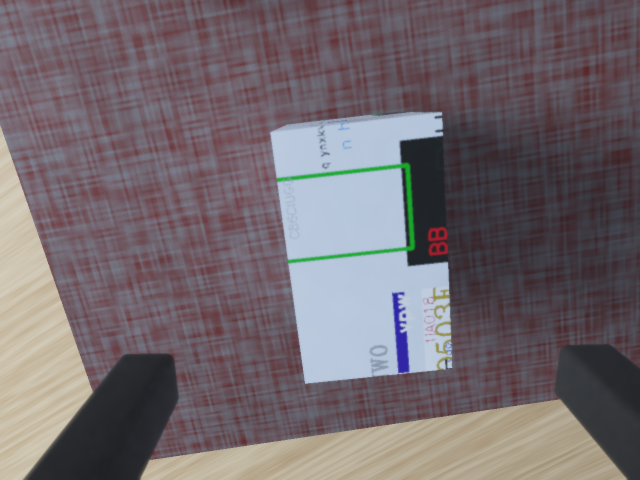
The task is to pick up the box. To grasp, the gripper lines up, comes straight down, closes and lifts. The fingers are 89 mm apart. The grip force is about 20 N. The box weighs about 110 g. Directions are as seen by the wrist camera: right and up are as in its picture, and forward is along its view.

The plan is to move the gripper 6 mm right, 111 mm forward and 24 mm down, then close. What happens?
The fingers miss it, and close on air.
